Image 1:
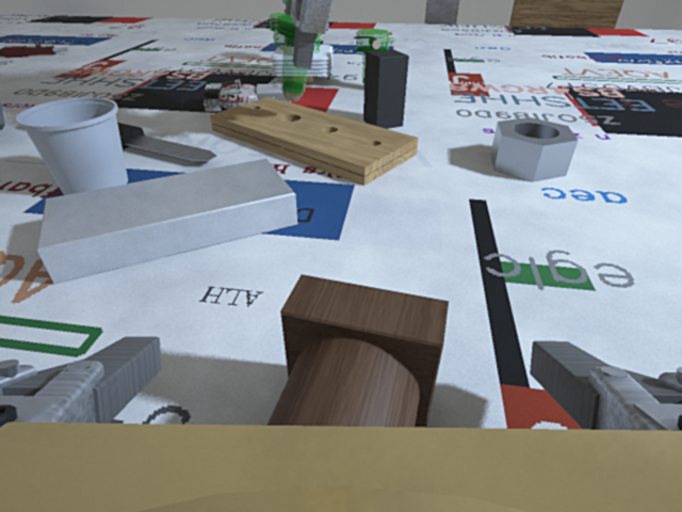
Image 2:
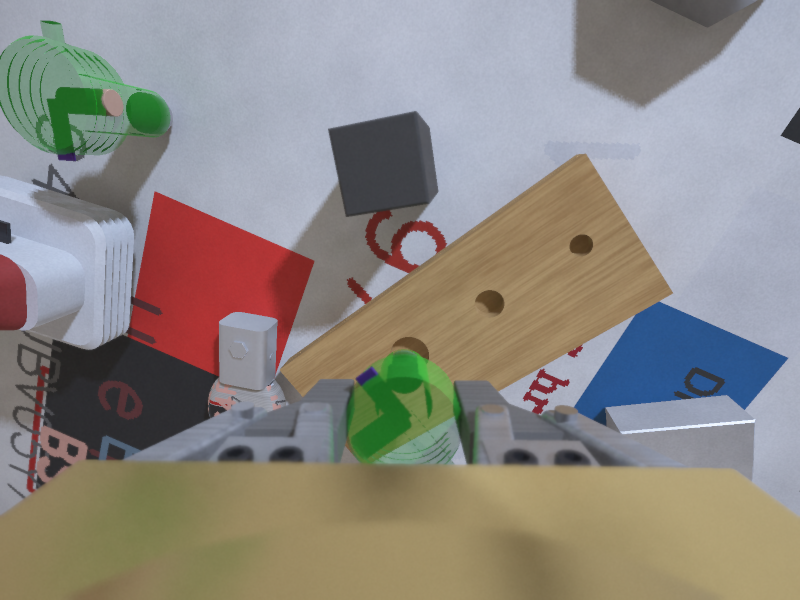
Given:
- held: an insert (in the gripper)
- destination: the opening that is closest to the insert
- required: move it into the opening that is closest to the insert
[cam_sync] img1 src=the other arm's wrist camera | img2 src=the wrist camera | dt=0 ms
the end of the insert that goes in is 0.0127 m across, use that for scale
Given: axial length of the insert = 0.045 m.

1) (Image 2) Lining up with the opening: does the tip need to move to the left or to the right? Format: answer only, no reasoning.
Right

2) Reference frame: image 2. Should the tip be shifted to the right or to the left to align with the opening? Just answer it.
Right

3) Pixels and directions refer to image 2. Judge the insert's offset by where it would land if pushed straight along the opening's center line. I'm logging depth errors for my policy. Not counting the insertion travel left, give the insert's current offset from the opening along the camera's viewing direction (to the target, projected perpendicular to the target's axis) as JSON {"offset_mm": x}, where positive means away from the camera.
{"offset_mm": -2}

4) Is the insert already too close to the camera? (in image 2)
Yes

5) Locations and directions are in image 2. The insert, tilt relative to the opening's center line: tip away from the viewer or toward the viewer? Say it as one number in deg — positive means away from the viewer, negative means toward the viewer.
10

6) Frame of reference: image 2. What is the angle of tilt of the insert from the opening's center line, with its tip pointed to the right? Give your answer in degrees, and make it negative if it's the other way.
-5

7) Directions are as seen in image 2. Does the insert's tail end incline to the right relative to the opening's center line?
Yes

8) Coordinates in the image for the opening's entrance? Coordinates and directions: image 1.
[290, 117]

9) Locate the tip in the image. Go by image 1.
[291, 98]

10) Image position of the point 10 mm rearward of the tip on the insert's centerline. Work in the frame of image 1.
[293, 82]

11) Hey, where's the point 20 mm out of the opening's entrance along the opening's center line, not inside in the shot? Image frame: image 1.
[288, 86]

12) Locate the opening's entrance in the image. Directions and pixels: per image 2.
[409, 354]

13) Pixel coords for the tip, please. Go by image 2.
[404, 365]

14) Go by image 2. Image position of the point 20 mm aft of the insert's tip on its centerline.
[403, 388]

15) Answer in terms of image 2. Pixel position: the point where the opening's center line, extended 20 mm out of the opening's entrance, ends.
[402, 382]

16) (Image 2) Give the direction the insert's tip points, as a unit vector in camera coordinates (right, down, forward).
[0.01, -0.17, 0.99]

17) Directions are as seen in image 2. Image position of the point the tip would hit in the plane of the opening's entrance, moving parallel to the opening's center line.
[408, 350]

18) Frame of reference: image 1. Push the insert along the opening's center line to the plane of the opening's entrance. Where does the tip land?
[293, 117]

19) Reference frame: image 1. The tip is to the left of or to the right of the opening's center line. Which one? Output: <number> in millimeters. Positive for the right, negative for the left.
2

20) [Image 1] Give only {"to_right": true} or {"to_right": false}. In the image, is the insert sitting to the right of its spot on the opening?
{"to_right": true}

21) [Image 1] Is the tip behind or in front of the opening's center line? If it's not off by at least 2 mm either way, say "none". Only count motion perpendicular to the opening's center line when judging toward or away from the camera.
none

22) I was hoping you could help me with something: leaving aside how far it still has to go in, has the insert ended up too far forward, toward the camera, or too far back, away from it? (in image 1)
back
